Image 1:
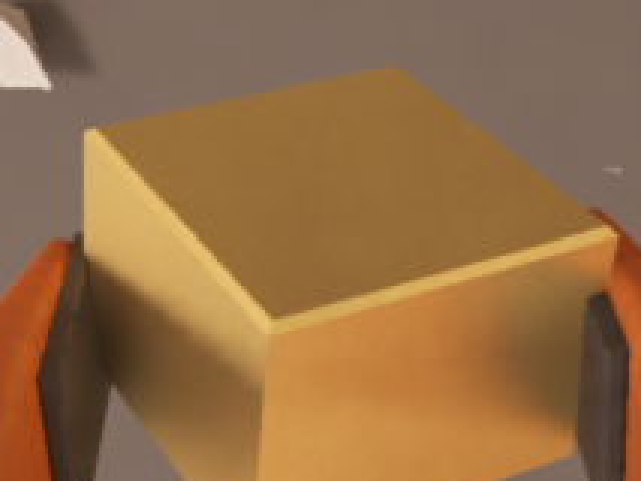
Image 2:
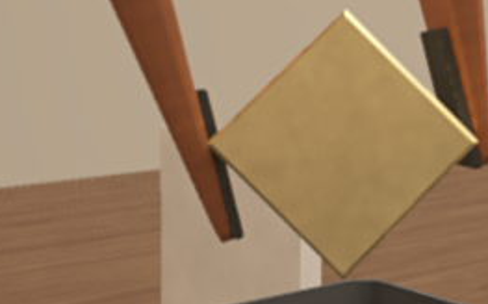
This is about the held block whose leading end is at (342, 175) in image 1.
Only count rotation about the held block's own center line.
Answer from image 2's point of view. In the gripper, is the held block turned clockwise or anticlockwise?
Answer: anticlockwise
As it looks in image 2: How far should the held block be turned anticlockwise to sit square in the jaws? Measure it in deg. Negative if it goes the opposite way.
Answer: -29
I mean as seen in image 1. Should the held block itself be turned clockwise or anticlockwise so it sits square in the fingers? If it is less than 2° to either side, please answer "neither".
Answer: clockwise
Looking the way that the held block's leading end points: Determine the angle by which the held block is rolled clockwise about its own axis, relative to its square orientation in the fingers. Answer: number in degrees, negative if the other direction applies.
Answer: 29
